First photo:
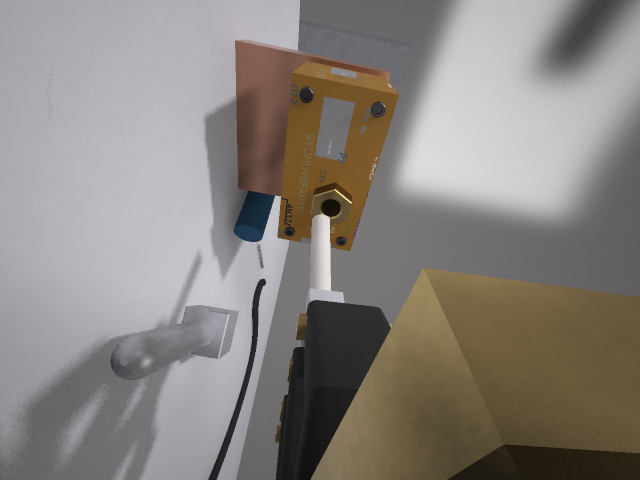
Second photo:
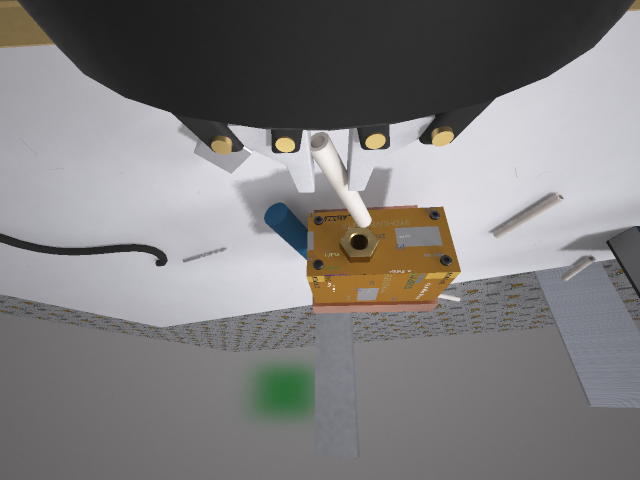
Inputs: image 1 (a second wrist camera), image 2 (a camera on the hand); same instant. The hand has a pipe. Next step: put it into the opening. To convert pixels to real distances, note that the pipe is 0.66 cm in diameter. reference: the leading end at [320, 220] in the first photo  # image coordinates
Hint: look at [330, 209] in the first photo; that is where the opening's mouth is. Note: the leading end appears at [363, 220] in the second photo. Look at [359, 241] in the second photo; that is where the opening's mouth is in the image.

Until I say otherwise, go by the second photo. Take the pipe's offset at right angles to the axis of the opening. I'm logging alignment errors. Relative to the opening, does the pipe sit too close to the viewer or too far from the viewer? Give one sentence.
It sits too far from the viewer.

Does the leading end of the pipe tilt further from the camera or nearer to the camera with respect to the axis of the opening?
further

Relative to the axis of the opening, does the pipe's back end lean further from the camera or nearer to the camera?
nearer

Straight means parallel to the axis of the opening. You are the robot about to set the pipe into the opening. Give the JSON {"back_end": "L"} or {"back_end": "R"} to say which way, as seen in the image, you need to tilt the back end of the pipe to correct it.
{"back_end": "R"}

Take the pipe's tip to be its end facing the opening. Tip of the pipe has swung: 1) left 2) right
2
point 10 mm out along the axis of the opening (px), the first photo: [329, 223]
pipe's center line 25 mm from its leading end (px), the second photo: [346, 190]
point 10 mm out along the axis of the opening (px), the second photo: [360, 229]
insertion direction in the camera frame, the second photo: [0.09, 0.49, 0.87]
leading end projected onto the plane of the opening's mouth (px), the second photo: [362, 234]
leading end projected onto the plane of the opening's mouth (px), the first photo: [323, 204]
